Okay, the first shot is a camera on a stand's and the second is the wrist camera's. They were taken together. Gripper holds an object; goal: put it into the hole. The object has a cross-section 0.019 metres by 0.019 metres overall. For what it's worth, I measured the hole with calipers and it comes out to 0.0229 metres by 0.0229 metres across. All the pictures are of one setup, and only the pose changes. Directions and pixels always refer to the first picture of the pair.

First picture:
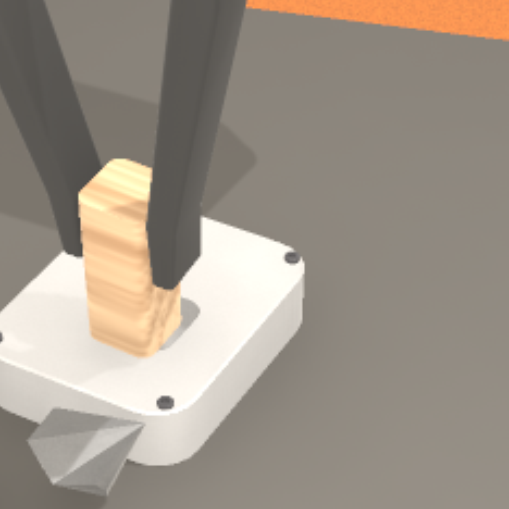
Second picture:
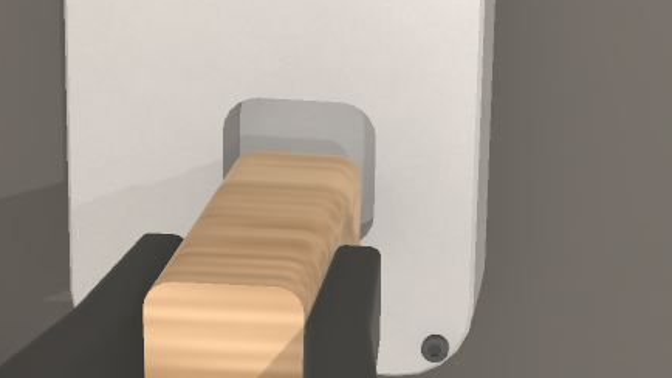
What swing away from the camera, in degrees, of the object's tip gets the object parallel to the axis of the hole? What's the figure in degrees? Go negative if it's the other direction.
-4

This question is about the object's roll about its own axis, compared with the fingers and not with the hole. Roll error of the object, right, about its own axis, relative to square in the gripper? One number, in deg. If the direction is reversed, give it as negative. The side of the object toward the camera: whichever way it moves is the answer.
0

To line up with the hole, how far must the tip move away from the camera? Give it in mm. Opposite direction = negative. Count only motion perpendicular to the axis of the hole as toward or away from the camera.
5

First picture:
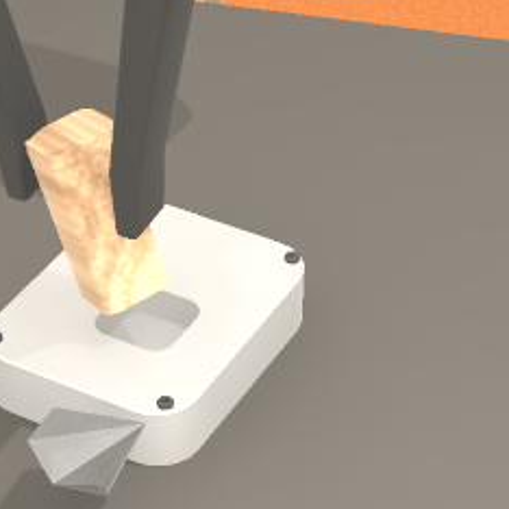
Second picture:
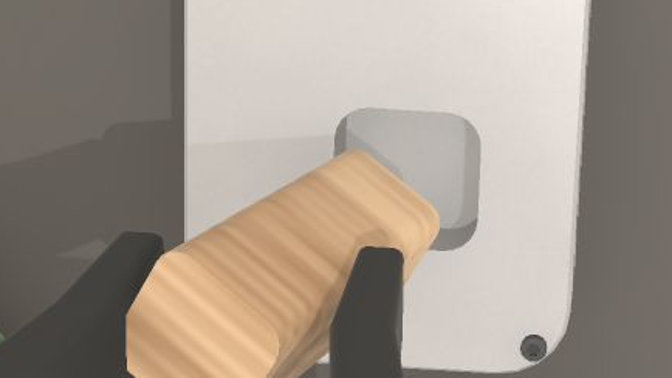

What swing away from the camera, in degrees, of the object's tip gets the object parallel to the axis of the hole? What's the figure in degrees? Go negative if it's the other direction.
10

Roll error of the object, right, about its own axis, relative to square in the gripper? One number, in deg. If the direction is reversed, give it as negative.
-30

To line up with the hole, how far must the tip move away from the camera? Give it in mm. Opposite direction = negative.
1

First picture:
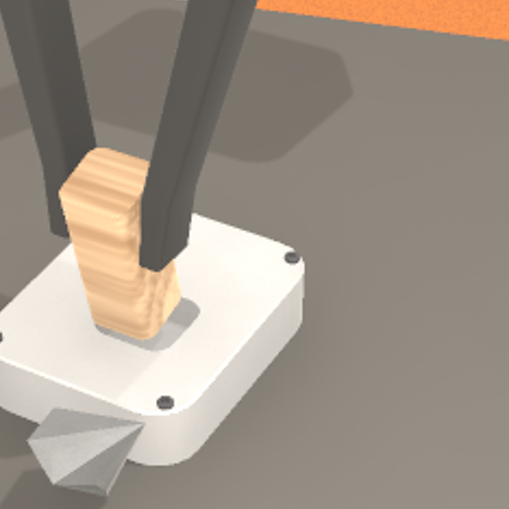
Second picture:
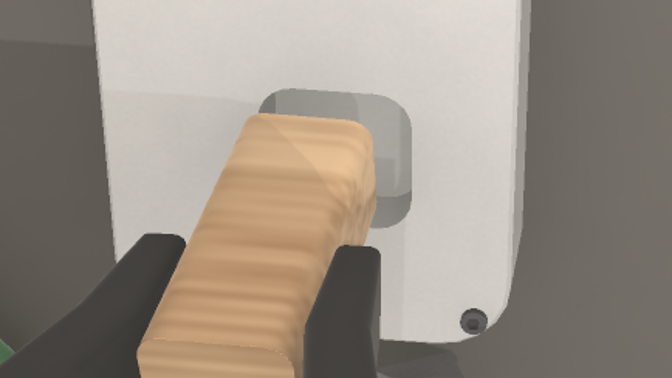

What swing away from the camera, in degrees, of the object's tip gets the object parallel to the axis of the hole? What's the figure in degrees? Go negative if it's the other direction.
-9

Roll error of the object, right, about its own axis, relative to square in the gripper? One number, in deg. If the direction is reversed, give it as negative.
0

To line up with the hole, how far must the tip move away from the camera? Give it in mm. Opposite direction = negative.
-2
